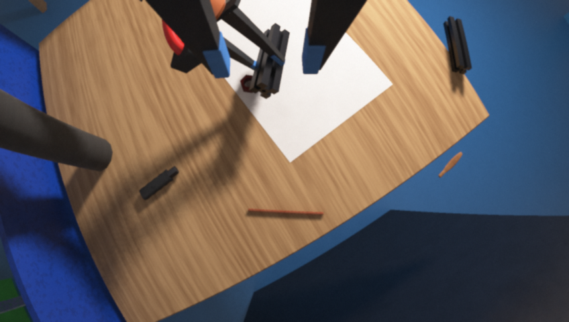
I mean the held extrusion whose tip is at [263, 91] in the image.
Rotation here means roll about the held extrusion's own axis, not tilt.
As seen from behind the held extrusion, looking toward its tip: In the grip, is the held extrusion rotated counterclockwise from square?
no
